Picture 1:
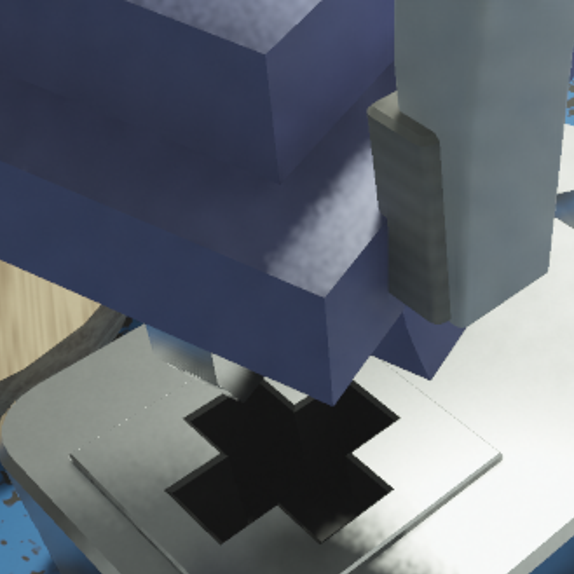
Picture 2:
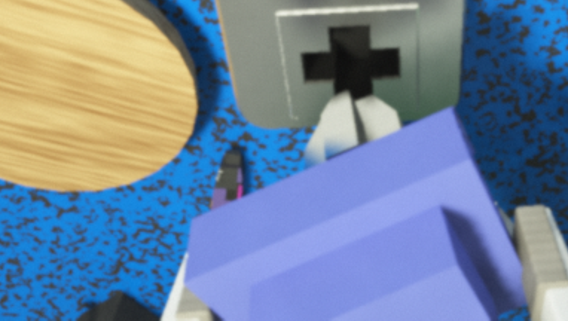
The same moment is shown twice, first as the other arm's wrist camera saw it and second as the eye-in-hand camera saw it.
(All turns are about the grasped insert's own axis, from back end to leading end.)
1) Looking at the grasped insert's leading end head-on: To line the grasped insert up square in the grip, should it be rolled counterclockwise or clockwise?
Counterclockwise
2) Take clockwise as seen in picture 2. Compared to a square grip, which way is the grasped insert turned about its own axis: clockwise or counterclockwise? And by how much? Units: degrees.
Counterclockwise, 20°
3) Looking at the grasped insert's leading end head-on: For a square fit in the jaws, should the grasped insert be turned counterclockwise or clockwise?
Counterclockwise
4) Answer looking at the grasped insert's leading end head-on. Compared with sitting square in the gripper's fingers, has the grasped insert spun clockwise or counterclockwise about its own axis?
Clockwise
